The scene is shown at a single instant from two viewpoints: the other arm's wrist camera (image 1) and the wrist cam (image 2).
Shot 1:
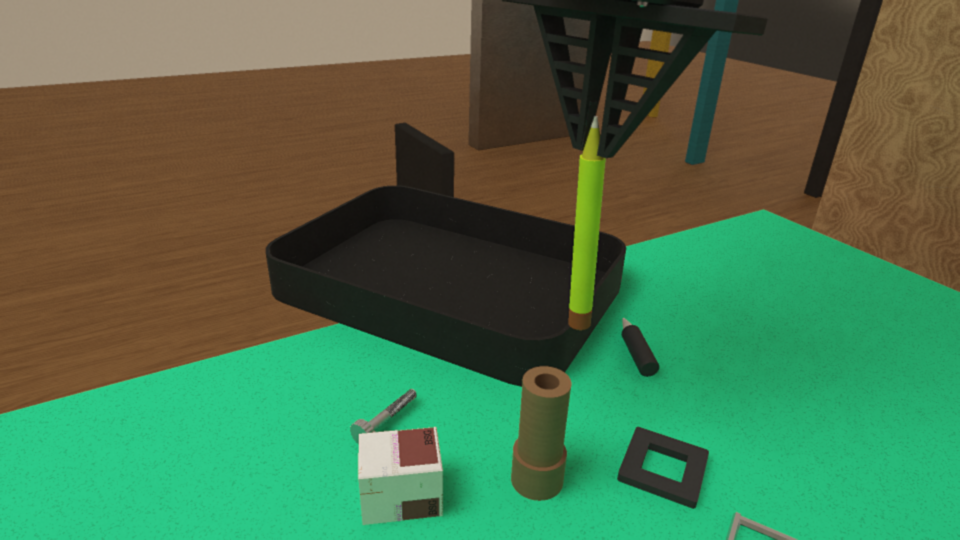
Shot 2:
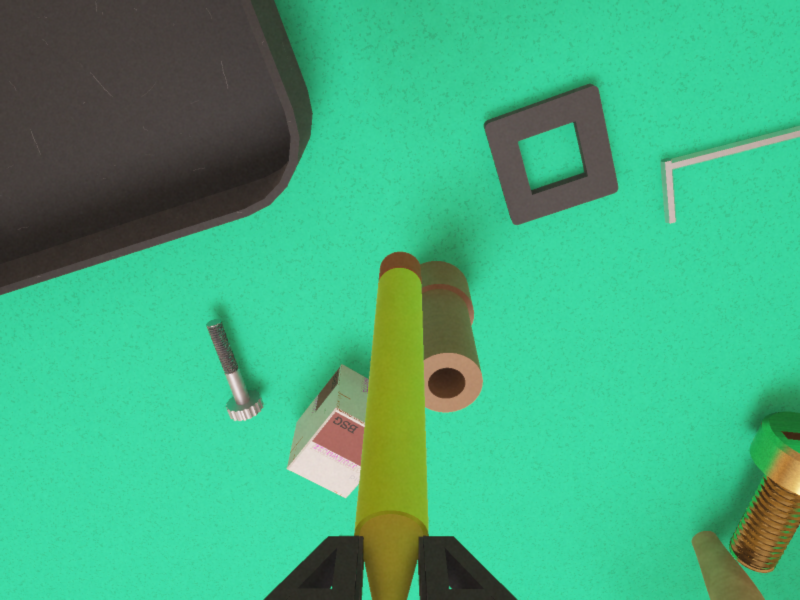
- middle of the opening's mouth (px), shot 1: [547, 381]
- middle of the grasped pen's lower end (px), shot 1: [579, 325]
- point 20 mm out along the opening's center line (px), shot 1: [550, 344]
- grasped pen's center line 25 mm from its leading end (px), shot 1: [582, 281]
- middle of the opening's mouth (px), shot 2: [446, 383]
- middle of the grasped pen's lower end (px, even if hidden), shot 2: [400, 268]
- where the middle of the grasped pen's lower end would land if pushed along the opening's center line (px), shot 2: [400, 260]
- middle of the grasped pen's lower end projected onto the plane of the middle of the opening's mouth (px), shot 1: [578, 333]
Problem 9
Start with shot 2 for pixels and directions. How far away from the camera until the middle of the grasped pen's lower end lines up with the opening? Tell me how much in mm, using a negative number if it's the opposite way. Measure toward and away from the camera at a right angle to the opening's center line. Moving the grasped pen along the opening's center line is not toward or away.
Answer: +41
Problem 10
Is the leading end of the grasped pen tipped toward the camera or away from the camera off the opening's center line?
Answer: toward
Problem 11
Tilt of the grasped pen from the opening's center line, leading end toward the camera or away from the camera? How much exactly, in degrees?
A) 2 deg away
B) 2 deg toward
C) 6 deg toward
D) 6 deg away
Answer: B
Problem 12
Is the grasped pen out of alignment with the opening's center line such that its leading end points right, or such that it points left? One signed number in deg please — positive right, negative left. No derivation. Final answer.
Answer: +2
